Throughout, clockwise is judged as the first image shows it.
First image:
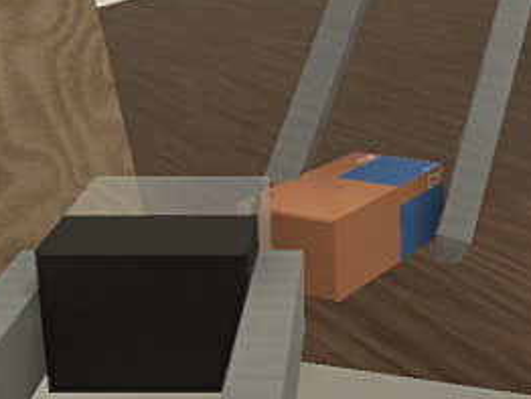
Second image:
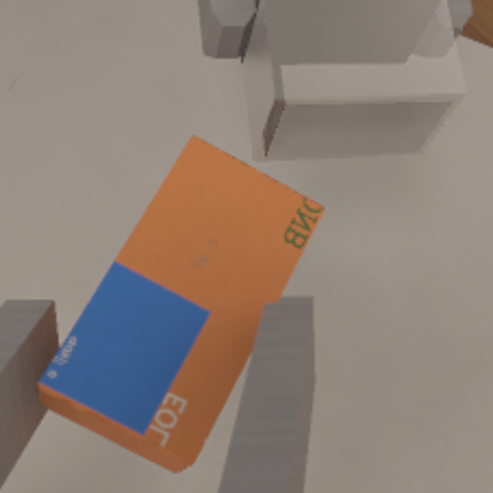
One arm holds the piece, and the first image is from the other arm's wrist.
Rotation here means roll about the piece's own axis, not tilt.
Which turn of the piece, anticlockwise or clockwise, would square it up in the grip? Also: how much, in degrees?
Clockwise, 19°
